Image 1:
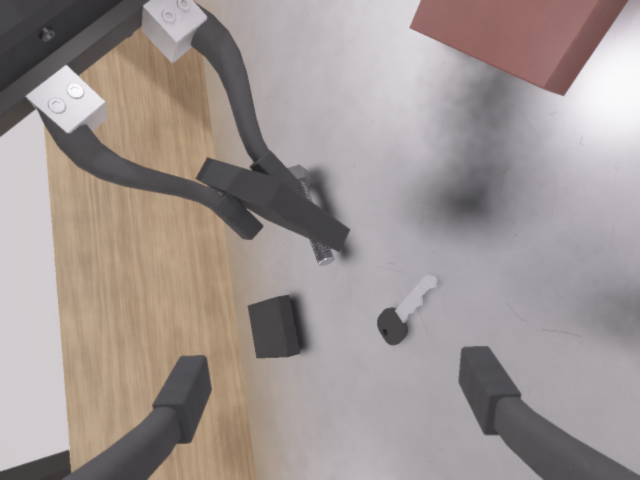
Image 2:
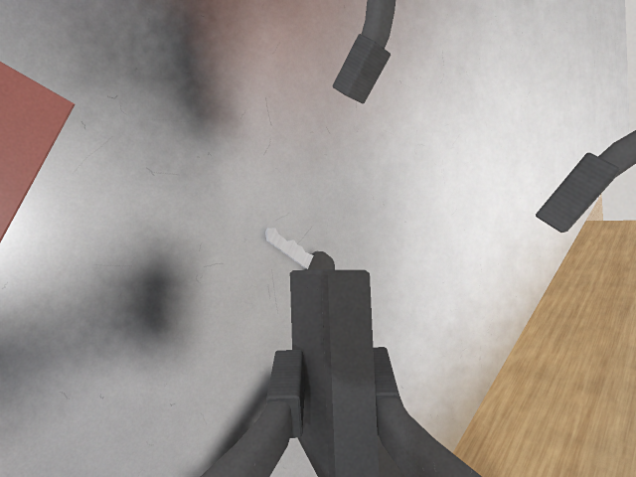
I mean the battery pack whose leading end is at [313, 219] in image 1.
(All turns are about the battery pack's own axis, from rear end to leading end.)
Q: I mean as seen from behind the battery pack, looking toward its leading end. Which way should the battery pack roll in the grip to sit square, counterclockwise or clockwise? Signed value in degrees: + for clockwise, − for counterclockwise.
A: -17.2

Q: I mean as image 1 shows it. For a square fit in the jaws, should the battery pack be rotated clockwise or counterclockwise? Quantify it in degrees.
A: clockwise, 17.2°
